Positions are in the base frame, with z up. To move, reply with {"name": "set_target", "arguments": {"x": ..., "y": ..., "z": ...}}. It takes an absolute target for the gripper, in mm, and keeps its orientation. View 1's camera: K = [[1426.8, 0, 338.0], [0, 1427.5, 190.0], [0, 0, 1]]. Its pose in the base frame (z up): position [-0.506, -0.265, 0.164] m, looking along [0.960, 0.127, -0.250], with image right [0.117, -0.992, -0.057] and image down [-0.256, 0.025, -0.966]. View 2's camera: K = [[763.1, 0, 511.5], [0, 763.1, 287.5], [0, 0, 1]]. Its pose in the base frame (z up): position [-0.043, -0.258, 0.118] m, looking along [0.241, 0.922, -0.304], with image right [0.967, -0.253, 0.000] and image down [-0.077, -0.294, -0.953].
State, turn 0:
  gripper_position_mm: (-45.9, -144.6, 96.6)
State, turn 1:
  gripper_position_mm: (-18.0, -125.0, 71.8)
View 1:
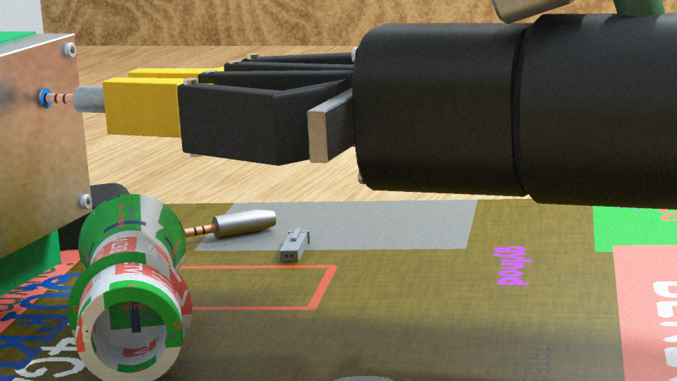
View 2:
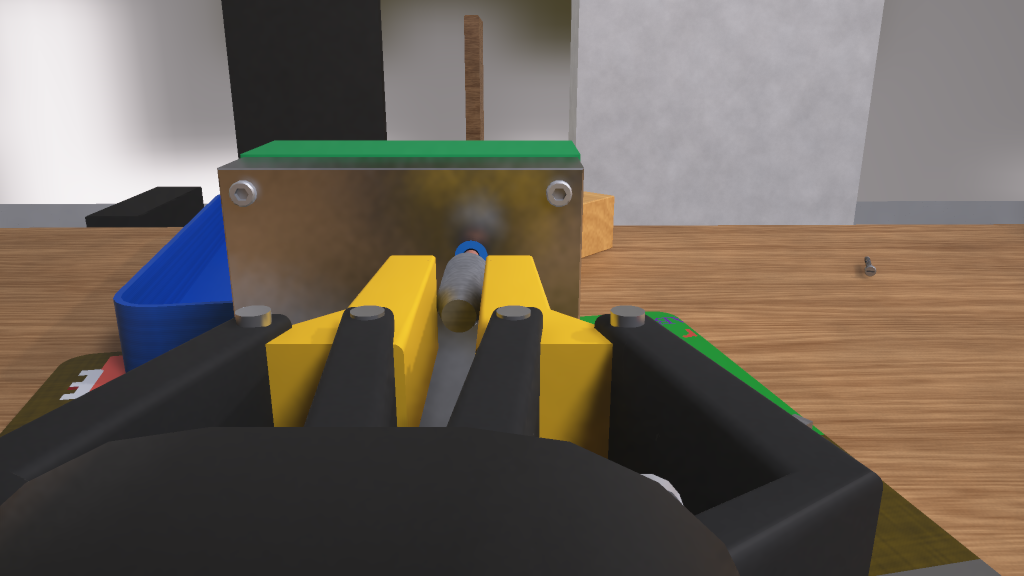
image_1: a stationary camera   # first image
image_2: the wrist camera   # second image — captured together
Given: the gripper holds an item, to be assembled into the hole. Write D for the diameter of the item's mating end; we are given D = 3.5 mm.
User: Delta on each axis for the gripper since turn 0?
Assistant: (27.9, 19.6, -24.8)

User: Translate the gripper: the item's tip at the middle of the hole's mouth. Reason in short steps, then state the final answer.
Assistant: Now at (-18.0, -125.0, 71.8)
Move by (0.0, 0.2, 0.0)
x: -18.0 + 0.0 = -18.0
y: -125.0 + 0.2 = -124.8
z: 71.8 + 0.0 = 71.8
Answer: {"name": "set_target", "arguments": {"x": -18.0, "y": -124.8, "z": 71.8}}
